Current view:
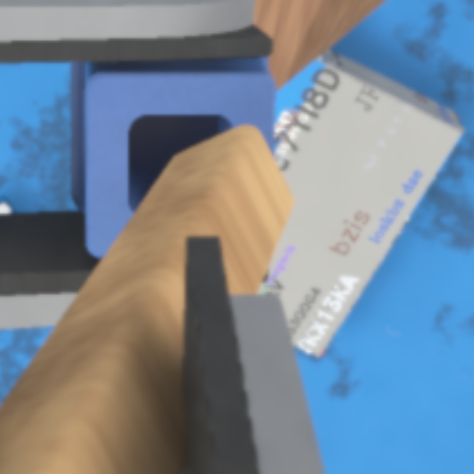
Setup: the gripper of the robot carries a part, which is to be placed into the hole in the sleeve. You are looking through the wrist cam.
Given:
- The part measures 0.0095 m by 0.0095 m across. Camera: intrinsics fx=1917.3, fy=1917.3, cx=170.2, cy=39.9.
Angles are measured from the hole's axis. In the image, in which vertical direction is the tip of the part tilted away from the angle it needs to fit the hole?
Up
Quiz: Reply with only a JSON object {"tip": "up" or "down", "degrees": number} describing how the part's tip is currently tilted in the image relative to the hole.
{"tip": "up", "degrees": 2}
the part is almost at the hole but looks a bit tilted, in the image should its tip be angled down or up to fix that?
its tip should be angled down.
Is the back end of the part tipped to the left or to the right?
left
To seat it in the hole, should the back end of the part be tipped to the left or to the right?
right
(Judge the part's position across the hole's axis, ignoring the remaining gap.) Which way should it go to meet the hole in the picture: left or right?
Left
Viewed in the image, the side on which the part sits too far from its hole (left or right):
Right
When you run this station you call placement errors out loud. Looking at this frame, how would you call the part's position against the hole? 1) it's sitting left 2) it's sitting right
2
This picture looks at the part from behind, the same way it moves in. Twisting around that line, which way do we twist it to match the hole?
Clockwise.
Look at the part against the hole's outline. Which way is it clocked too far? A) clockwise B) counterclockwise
B
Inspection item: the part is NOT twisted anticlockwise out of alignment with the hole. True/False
False
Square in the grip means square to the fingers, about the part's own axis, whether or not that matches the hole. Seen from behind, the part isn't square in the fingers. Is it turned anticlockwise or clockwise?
anticlockwise
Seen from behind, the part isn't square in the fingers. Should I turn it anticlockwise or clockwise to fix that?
clockwise
